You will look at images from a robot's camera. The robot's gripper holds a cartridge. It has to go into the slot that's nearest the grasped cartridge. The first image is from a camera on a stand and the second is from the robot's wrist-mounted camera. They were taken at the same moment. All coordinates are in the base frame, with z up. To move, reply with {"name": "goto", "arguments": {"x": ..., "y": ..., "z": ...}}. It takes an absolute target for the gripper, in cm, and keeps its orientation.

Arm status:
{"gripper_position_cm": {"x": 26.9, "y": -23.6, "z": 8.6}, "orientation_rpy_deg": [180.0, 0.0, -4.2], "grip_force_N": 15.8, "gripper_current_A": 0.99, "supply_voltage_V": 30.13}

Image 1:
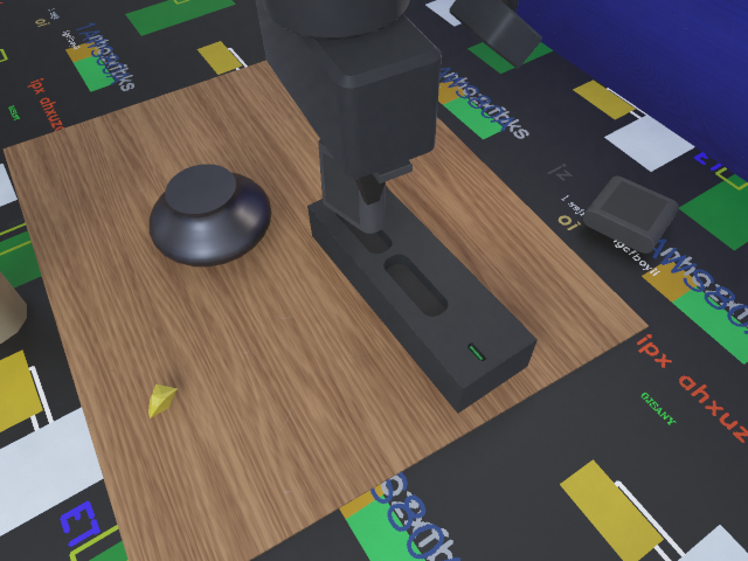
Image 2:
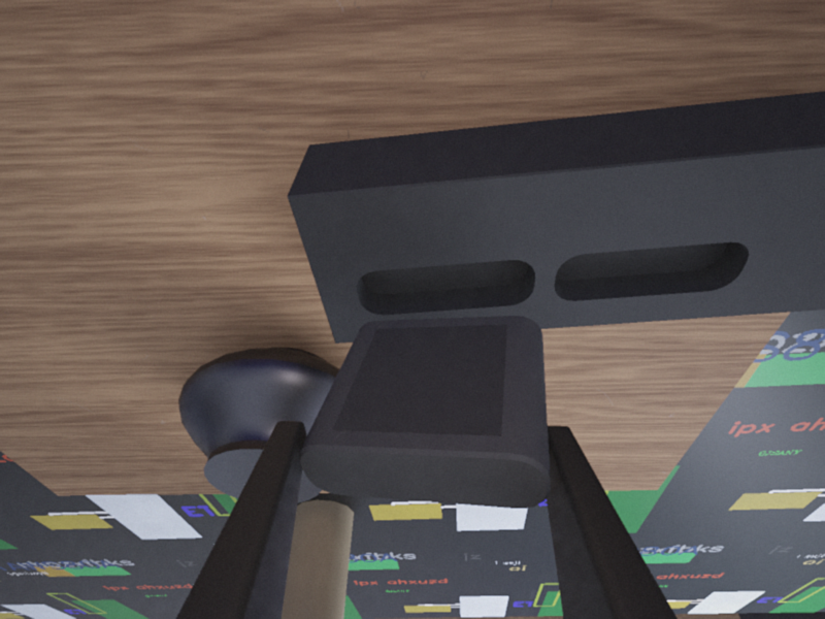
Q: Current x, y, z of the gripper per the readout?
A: {"x": 26.9, "y": -23.6, "z": 8.6}

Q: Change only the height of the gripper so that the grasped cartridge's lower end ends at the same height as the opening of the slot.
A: {"name": "goto", "arguments": {"x": 26.9, "y": -23.6, "z": 6.9}}

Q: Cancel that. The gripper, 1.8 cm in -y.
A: {"name": "goto", "arguments": {"x": 26.9, "y": -25.4, "z": 8.6}}
